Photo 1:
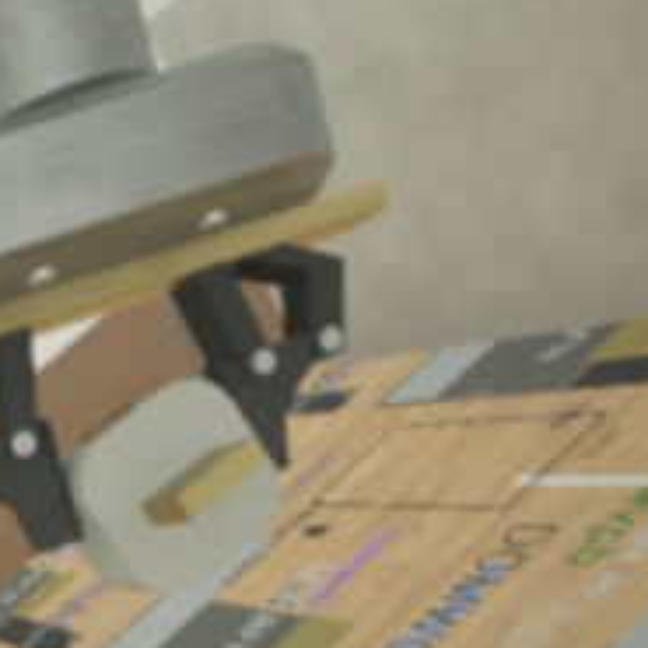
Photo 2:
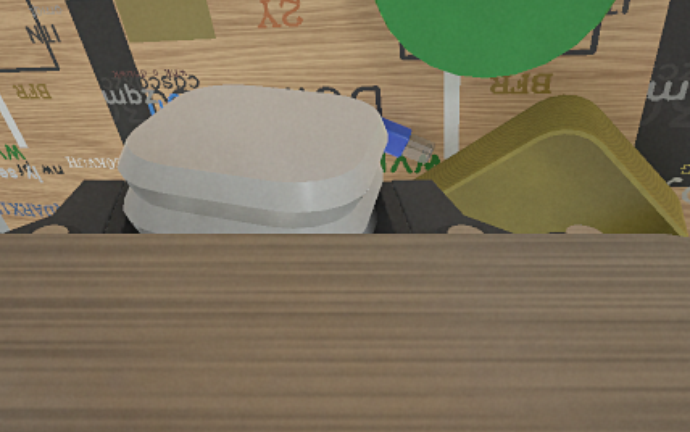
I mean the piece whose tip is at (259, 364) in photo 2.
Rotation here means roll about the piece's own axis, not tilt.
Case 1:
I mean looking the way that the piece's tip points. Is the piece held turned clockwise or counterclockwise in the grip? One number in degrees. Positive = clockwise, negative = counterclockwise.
18.5
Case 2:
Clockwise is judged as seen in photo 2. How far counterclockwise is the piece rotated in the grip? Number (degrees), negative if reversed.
-18.5
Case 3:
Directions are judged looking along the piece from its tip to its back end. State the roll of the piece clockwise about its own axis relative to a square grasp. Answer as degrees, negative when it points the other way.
-18.5
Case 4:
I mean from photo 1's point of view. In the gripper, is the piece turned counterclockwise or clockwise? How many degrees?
counterclockwise, 18.5°
